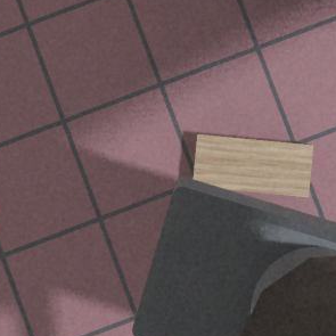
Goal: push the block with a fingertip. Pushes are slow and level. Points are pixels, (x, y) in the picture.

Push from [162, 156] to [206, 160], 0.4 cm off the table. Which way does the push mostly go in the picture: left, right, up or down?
right

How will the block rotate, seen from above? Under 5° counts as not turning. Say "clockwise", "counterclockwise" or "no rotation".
no rotation
